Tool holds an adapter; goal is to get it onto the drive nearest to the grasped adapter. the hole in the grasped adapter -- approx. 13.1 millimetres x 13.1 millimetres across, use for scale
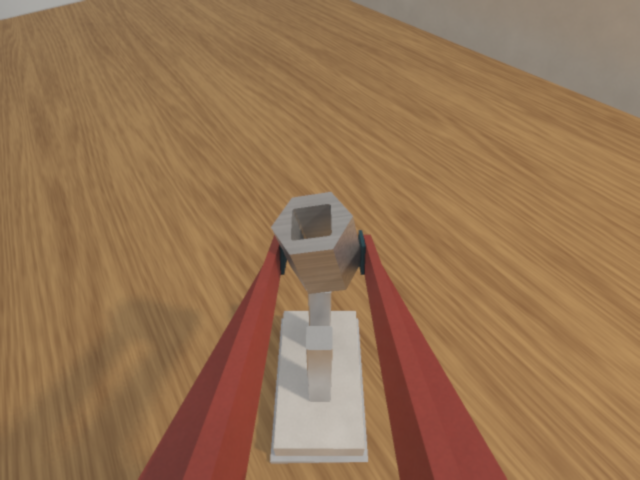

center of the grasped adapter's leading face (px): (326, 264)
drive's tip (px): (319, 337)
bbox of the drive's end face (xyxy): [305, 326, 332, 349]
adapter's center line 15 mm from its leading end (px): (318, 241)
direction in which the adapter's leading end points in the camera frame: [0.20, 0.57, 0.80]
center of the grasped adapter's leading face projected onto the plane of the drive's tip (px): (325, 342)

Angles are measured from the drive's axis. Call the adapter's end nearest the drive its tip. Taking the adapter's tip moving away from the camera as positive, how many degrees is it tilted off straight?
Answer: 7°

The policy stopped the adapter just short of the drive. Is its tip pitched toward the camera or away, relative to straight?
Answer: Its tip is pitched away from the camera.

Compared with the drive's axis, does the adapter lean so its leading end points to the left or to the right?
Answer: right

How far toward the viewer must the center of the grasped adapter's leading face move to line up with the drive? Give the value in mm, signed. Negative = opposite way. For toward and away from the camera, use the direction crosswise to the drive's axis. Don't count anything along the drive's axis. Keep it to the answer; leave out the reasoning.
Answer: -2.3

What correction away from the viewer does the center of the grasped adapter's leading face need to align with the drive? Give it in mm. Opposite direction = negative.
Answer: 2.3

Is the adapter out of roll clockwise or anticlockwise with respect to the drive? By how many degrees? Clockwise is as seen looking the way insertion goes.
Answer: 0°
